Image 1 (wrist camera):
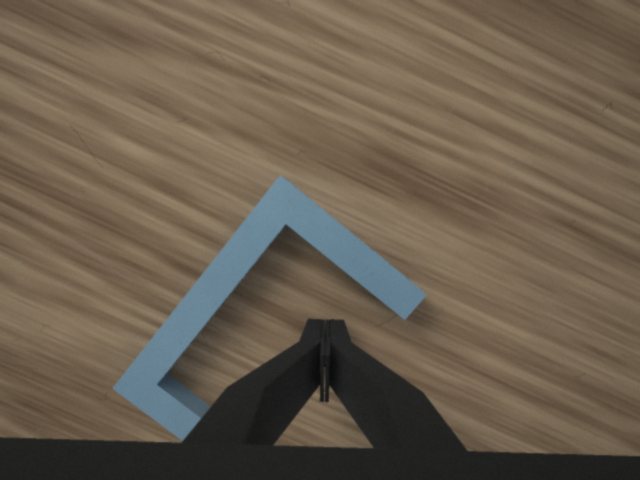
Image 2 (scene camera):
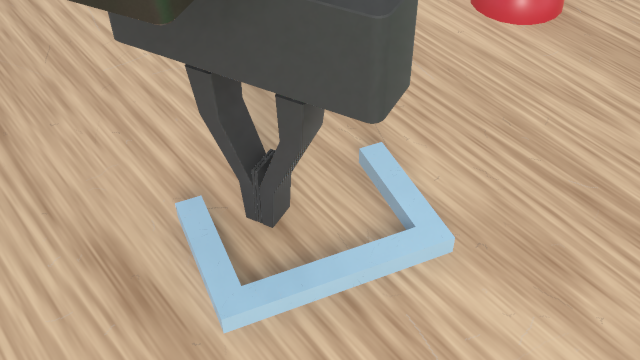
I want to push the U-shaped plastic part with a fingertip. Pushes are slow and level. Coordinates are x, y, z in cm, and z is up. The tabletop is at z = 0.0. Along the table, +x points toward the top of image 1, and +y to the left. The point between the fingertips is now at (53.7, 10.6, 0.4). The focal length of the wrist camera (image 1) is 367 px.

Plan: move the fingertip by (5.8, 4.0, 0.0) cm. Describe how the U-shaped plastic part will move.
It slides, and turns counterclockwise by about 20° (seen from above).

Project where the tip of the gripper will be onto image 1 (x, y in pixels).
(237, 213)

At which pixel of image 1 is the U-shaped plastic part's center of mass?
(246, 321)

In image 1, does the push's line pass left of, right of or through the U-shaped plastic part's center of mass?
Right of it

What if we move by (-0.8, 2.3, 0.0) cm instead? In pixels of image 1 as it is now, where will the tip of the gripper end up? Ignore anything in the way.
(275, 354)

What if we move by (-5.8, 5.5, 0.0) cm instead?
(211, 453)
